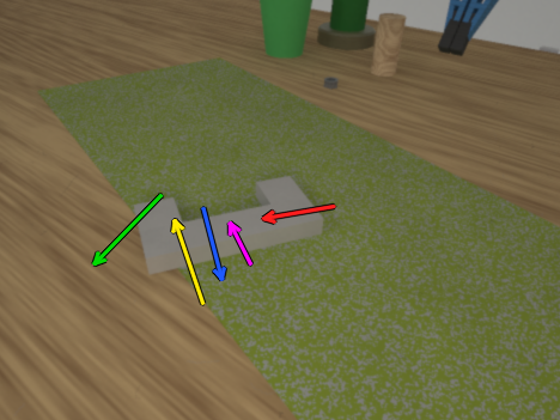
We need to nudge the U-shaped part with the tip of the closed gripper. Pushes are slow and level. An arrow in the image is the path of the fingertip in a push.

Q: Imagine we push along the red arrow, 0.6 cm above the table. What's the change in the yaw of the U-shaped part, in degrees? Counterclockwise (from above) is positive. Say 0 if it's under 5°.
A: 0
